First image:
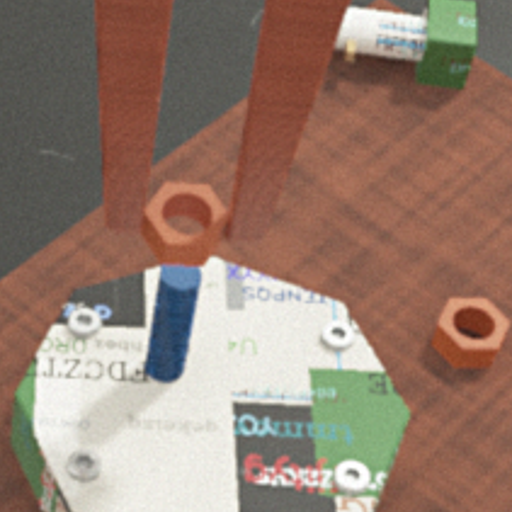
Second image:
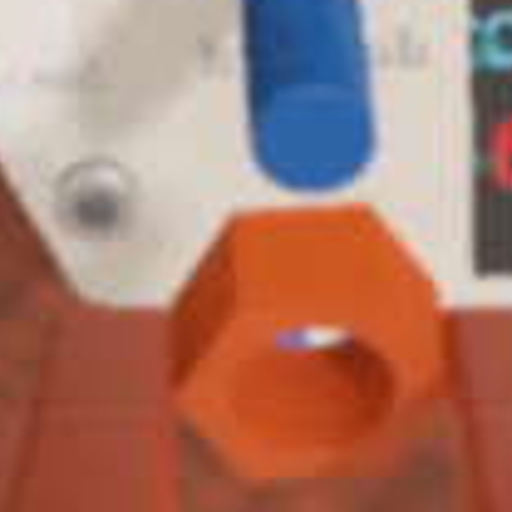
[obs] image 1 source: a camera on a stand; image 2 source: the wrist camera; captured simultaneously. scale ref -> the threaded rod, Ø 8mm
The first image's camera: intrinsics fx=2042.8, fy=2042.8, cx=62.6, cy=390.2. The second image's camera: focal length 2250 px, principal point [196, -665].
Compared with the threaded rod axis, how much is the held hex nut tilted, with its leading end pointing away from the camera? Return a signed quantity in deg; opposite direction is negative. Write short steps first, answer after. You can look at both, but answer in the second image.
If it were straight, the held hex nut would be seen about 41° from end-on
It's seen about 48° from end-on
Its back end leans 48 - 41 = 7° farther from the camera, so its leading end points closer to the camera
So: -7
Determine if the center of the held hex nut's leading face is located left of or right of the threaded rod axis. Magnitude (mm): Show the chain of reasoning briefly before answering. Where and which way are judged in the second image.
Leading end at [303, 288], threaded rod at [312, 143]
Gap along the axis ≈ 10.8 mm
Pushed straight on, it lands at [293, 160]
Its miss has a component of 20.3 px left
Scale that way ≈ 16.78 px/mm
Offset = 20.3 / 16.78 = 1.2 mm
So: 1.2 mm left
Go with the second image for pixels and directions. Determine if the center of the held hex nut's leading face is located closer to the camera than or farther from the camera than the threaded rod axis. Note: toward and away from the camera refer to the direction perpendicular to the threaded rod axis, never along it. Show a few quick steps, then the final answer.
The second image: leading end at [303, 288], threaded rod at [312, 143]
The first image: leading end at [181, 236], threaded rod at [181, 273]
Let g be the gap along the axis, d the offset away from the second image's camera, and s the offset to the right in the second image
s ≈ -1.2 mm
In the second image it looks 7.4 mm out along the axis: 0.61 g + 0.79 d + 0.01 s = 7.4
In the first image it looks 6.2 mm out along the axis: 0.67 g - 0.73 d + 0.14 s = 6.2
Solving: g = 10.7 mm, d = 1.1 mm
So: farther
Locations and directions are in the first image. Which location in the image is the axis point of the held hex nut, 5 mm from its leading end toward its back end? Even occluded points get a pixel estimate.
[185, 219]
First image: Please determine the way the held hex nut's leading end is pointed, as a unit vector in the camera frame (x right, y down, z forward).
[-0.09, 0.51, 0.85]
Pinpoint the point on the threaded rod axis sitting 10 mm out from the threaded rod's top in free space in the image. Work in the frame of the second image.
[323, 260]
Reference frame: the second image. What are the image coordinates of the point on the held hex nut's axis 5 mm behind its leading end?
[310, 363]
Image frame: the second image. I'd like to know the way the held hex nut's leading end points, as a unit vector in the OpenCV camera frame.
[-0.03, -0.42, 0.91]
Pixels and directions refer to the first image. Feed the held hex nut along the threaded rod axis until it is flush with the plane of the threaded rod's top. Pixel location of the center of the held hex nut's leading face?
[174, 277]
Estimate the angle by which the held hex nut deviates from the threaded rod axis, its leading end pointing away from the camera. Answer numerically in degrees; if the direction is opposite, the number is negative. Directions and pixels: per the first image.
7
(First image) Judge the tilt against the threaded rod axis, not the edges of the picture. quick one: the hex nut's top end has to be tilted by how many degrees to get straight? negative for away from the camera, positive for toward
-7°
